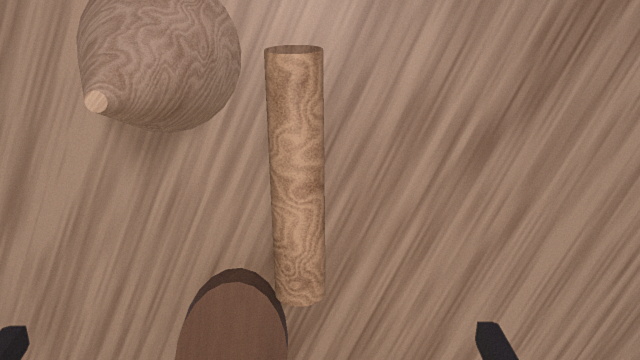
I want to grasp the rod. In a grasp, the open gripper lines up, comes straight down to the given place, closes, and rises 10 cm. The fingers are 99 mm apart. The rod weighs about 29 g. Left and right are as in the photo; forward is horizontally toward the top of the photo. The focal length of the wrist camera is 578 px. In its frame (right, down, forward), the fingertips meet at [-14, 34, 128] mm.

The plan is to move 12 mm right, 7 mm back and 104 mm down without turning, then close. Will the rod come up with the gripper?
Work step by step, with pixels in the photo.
Open fingertips: [177, 185] and [429, 185]
Their height above the table: 33 mm
Way in: clear.
Between the pads: nothing. They close 9 mm short of it.
Answer: No
